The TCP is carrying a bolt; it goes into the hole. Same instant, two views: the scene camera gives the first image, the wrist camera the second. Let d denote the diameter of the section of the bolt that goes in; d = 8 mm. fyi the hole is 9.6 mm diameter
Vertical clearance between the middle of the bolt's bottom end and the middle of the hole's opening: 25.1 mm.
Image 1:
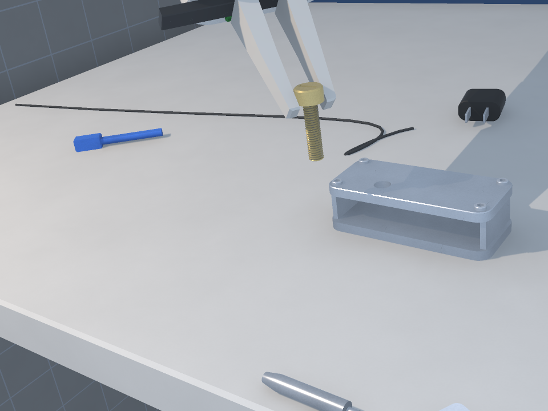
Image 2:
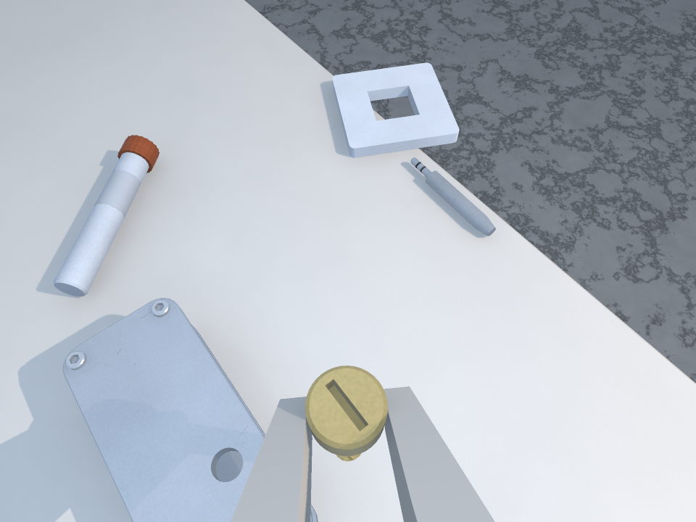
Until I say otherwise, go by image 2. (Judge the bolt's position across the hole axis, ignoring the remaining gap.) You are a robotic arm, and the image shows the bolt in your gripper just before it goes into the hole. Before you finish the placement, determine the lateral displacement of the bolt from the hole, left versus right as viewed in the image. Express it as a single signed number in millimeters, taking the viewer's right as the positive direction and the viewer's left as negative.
+37 mm

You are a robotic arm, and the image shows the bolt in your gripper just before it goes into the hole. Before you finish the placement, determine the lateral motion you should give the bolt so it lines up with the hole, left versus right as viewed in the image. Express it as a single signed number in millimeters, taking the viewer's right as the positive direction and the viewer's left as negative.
-37 mm

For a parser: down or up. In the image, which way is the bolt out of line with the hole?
up

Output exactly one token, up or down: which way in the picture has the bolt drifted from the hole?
up

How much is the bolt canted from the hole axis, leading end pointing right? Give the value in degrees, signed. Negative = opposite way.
0
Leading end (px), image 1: [316, 158]
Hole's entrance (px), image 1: [382, 184]
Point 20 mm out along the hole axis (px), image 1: [380, 151]
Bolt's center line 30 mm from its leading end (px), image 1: [310, 104]
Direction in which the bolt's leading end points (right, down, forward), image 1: [0.13, 0.89, 0.44]
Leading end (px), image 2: [348, 444]
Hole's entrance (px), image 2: [227, 464]
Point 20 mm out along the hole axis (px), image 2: [209, 453]
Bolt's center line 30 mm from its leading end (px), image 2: [346, 417]
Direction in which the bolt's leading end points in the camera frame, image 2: [0.01, 0.52, 0.86]
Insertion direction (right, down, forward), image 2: [0.02, 0.52, 0.86]
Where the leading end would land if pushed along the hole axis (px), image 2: [349, 460]
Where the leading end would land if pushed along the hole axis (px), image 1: [321, 200]
